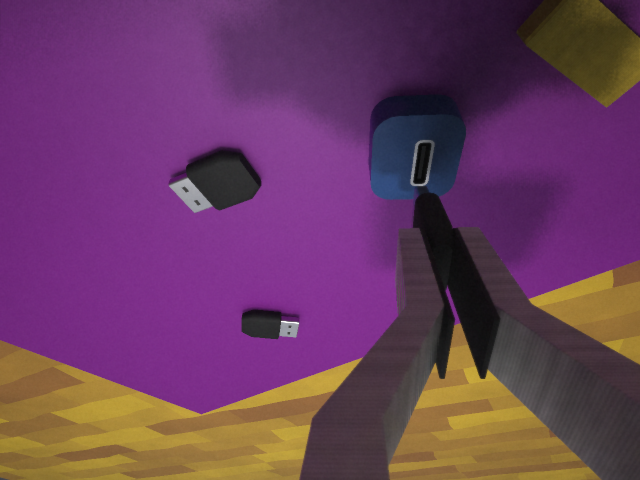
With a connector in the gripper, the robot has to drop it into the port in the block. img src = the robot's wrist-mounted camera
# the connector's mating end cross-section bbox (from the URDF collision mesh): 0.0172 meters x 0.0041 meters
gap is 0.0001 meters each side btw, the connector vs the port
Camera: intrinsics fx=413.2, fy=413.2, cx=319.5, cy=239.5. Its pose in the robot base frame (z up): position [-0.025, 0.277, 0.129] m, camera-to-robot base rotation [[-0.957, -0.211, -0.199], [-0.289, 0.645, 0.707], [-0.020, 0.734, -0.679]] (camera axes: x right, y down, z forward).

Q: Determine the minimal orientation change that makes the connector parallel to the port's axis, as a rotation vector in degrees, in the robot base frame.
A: [-14, -5, 0]
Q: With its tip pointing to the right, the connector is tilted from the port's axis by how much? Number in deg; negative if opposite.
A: -4
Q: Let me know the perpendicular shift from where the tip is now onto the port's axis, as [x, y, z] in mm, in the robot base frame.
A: [-1.7, -4.8, 0.0]
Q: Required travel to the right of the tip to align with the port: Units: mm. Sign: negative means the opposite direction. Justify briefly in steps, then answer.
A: Tip at (418, 209), port at (421, 164)
Gap along the axis ≈ 18.7 mm
Pushed straight in, it lands at (411, 173)
Its miss has a component of 12.5 px to the left
Scale that way ≈ 2.98 px/mm
Offset = 12.5 / 2.98 = 4.2 mm
Final answer: 4.2
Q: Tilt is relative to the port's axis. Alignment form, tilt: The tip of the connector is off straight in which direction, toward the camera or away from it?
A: The tip is off straight by 14° away from the camera.
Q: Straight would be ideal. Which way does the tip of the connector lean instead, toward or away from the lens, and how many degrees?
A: Away from the lens, 14°
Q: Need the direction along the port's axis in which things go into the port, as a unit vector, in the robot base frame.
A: [0.00, 0.00, -1.00]
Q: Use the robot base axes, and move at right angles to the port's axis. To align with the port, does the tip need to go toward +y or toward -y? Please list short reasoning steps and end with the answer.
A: Move to the right ≈ 4.2 mm, along [-0.81, -0.59, 0.00]
Move further from the camera ≈ -2.8 mm, along [-0.59, 0.81, 0.00]
y: 4.2 × -0.59 + -2.8 × 0.81 = -4.7 mm
Final answer: -y
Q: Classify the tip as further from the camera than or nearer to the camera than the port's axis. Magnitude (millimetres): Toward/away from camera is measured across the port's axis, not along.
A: Further, 2.8 mm
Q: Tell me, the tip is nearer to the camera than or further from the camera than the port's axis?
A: Further
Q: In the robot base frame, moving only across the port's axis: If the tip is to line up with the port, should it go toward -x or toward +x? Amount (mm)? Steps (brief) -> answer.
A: Move to the right ≈ 4.2 mm, along [-0.81, -0.59, 0.00]
Move further from the camera ≈ -2.8 mm, along [-0.59, 0.81, 0.00]
x: 4.2 × -0.81 + -2.8 × -0.59 = -1.8 mm
Final answer: -x, 1.8 mm
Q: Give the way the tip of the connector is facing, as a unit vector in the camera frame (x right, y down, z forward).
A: [0.04, -0.54, 0.84]
